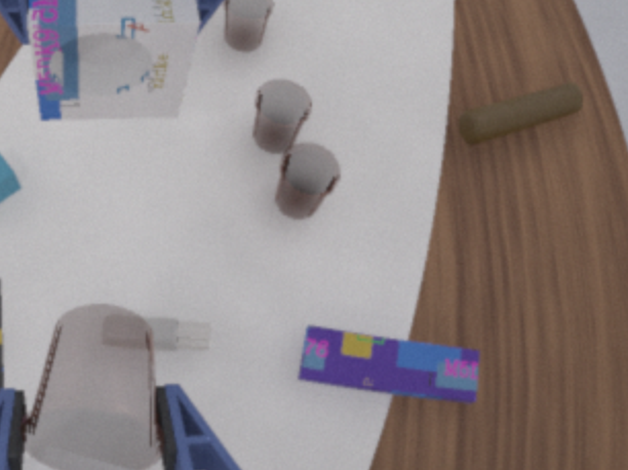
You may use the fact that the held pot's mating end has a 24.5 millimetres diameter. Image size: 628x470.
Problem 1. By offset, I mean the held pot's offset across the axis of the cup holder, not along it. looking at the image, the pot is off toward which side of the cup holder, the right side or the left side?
the left side

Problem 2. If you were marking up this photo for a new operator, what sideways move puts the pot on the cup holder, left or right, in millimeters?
Right, 2.4 mm

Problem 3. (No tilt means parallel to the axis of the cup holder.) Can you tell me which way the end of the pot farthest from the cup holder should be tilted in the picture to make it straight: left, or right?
Right

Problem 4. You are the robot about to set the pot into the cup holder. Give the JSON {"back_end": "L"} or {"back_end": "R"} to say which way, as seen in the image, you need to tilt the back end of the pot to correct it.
{"back_end": "R"}

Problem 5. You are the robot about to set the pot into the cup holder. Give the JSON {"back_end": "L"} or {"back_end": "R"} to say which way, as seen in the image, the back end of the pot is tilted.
{"back_end": "L"}

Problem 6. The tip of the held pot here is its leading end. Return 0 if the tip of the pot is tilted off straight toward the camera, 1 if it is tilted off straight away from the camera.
1

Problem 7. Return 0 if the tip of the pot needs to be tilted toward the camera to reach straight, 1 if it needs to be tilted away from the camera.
0

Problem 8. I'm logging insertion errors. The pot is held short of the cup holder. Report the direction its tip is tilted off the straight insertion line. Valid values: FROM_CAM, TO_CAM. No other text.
FROM_CAM

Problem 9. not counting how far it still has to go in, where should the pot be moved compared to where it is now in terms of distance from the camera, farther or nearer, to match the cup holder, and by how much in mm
nearer, 10.8 mm

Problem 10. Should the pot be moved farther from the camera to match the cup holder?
No

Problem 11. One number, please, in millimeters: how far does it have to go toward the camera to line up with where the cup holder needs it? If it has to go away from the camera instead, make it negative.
+10.8 mm
